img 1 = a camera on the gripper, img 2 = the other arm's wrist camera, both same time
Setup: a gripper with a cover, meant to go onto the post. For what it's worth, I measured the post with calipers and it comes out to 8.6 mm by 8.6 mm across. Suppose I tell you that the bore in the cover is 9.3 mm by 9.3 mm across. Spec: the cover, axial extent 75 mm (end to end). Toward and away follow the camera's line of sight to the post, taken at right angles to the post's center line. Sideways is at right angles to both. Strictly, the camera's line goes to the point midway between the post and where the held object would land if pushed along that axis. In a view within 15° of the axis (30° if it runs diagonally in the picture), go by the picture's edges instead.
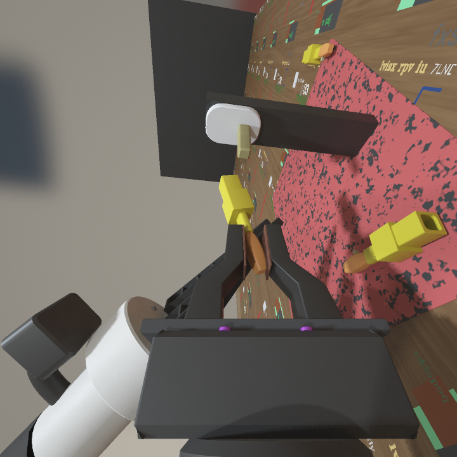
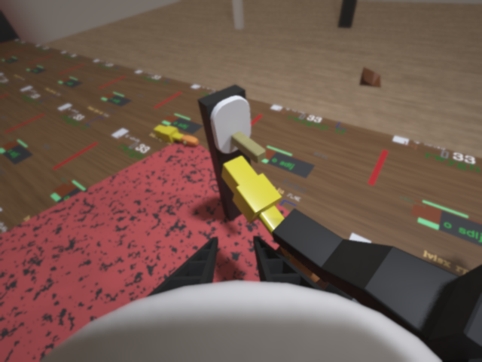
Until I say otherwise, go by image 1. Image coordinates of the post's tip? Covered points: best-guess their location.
x=244, y=154
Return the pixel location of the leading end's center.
x=228, y=181
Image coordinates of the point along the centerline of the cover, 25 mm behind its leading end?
x=237, y=206
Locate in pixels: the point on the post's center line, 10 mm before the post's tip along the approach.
x=244, y=164
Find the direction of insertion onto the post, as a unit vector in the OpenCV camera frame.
[0.02, -0.83, 0.56]
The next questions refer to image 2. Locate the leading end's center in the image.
x=231, y=166
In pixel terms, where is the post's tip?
x=261, y=157
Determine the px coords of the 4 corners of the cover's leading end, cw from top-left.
x=223, y=163, x=242, y=155, x=238, y=168, x=221, y=176
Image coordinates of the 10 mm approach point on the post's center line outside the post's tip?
x=271, y=165
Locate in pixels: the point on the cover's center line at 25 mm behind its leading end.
x=256, y=198
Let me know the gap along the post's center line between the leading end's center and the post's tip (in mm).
2
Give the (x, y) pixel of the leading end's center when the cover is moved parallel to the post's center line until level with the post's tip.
x=229, y=164
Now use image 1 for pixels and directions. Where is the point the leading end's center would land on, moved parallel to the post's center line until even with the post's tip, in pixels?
x=228, y=179
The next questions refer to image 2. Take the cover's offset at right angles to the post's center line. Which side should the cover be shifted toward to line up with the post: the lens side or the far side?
the far side
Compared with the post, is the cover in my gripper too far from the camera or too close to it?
It's too close to the camera.
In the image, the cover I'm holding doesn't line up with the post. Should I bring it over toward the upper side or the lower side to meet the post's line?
upper
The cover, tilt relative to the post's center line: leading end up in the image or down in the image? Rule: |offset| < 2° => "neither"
Up
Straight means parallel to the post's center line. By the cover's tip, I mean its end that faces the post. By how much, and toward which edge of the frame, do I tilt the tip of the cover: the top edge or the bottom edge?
10° toward the bottom edge
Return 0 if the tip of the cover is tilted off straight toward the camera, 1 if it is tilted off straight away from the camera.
0
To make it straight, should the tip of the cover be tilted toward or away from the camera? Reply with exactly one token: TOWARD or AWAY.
AWAY
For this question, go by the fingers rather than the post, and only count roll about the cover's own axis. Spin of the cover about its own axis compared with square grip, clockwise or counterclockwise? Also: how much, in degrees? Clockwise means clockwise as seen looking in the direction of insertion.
12° clockwise
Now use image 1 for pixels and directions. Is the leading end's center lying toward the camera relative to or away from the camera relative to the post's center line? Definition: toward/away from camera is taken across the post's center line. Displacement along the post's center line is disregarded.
Away
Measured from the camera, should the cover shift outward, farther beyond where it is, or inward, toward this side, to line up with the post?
Inward
